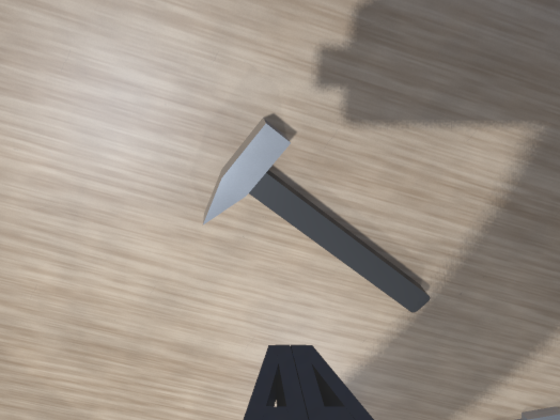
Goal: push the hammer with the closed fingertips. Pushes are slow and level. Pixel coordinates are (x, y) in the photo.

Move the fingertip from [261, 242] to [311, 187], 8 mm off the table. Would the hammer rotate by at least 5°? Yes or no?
Yes
